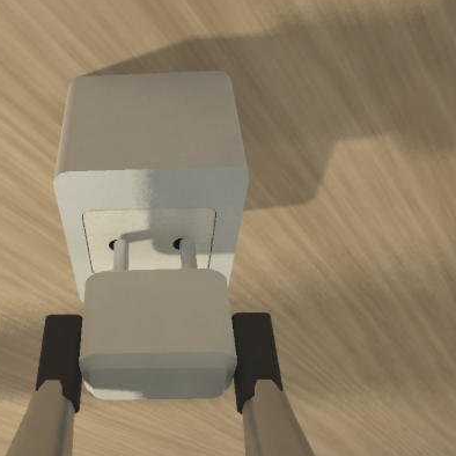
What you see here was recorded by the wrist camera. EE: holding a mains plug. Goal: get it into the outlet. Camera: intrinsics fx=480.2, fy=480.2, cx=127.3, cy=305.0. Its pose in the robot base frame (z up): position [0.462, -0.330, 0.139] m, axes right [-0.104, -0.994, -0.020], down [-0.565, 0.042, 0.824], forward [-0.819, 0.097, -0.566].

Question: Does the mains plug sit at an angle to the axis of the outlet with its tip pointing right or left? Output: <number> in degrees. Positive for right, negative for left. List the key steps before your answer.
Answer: Tip at [154, 242]
30 mm back along its center line: [156, 330]
If it were straight, that would be at [155, 330]
The difference has a component of 0.8 px right
At about 3.94 px/mm, that's 0.8 / 3.94 = 0.2 mm
Its tail end leans asin(0.2 / 30) = 0° that way
Answer: 0

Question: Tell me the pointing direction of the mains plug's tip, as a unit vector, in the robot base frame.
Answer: [0.00, 0.01, -1.00]

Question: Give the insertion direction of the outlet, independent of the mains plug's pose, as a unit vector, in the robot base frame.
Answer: [0.00, 0.00, -1.00]

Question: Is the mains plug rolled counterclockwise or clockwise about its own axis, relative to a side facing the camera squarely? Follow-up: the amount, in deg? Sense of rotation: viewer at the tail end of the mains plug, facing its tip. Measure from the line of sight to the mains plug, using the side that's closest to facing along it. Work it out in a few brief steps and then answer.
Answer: Across its tip, its midline runs from [114, 243] to [194, 241]
Square to the camera, that would run from [114, 243] to [194, 241]
So it's rolled about 0°
Answer: 0°

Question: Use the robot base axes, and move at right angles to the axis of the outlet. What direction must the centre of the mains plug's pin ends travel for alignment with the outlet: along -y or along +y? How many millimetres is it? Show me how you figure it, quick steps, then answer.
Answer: Move right ≈ -1.4 mm, along [-0.06, -1.00, 0.00]
Move to the far side ≈ 2.8 mm, along [-1.00, 0.06, 0.00]
y: -1.4 × -1.0 + 2.8 × 0.06 = 1.6 mm
Answer: 1.6 mm +y

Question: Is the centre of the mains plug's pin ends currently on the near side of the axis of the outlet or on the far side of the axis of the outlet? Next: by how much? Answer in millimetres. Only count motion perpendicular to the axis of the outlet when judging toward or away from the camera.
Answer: 2.8 mm to the near side
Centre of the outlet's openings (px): [149, 244]
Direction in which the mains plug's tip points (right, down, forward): [0.01, -0.82, 0.57]
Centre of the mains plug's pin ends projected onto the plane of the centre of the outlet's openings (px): [154, 238]
